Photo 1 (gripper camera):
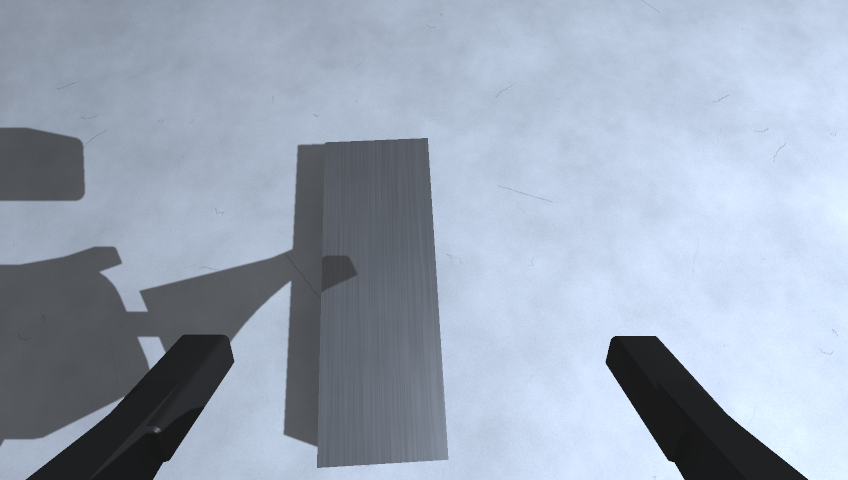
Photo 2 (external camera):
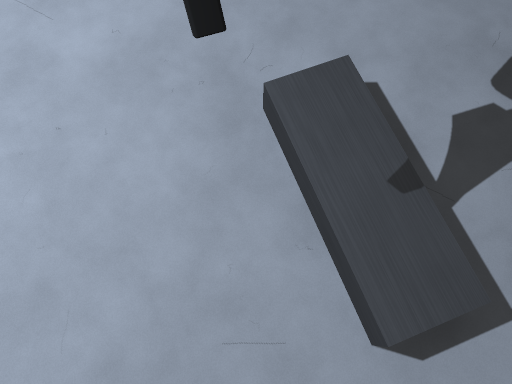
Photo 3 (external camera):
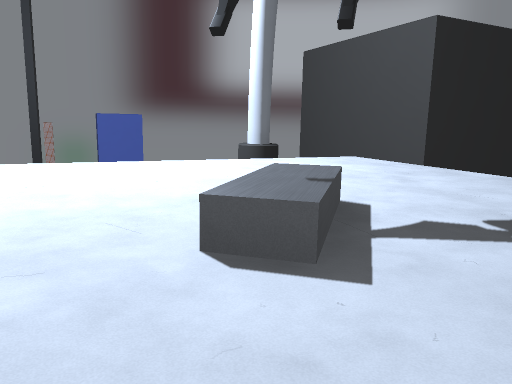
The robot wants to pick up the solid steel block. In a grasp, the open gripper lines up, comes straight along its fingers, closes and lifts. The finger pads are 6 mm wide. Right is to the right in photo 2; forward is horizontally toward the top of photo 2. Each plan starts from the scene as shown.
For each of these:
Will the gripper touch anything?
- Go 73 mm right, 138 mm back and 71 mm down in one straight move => No
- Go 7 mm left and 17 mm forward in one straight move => No
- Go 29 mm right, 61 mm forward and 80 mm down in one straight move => No
